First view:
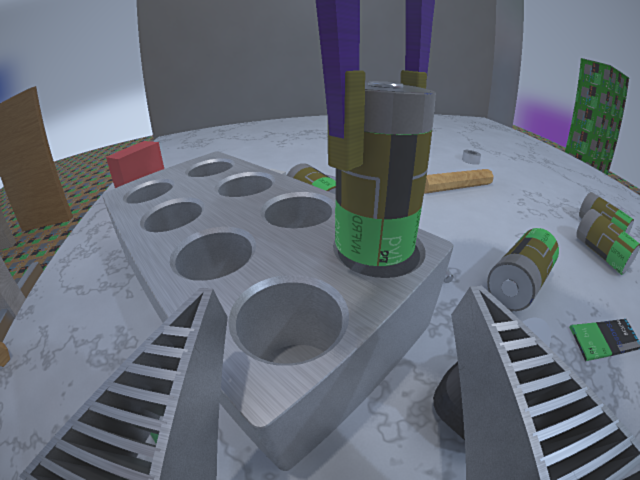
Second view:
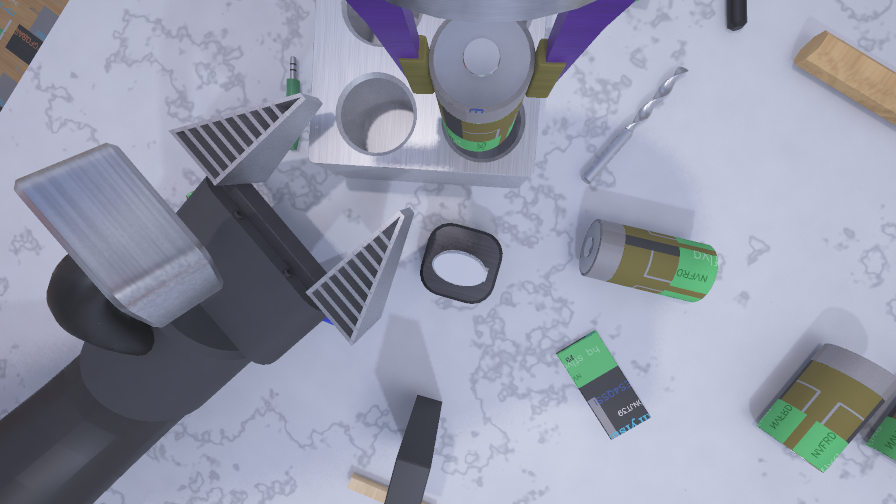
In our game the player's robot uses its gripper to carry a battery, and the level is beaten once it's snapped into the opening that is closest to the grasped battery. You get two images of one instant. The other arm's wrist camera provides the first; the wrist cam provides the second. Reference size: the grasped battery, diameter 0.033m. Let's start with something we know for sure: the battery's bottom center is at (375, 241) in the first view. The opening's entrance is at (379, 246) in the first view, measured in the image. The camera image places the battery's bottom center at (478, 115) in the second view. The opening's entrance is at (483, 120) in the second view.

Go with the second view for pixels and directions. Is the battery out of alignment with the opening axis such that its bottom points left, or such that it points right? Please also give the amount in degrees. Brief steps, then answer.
Bottom at (478, 115)
50 mm back along its center line: (480, 72)
If it were straight, that would be at (480, 72)
The difference has a component of 0.0 px right
At about 3.0 px/mm, that's 0.0 / 3.0 = 0.0 mm
Its upper end leans asin(0.0 / 50) = 0° that way
Answer: 0°
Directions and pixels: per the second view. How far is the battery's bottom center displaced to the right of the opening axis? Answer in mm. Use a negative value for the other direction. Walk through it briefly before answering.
Bottom at (478, 115), opening at (483, 120)
Gap along the axis ≈ 3.6 mm
Pushed straight in, it lands at (478, 117)
Its miss has a component of 5.2 px left
Scale that way ≈ 2.14 px/mm
Offset = 5.2 / 2.14 = 2.4 mm
Answer: -2.4
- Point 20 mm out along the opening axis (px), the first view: (384, 204)
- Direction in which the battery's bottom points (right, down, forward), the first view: [0.02, 0.84, 0.55]
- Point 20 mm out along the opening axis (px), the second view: (484, 107)
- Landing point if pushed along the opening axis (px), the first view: (374, 248)
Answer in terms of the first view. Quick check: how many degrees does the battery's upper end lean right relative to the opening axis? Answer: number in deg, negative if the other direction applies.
0
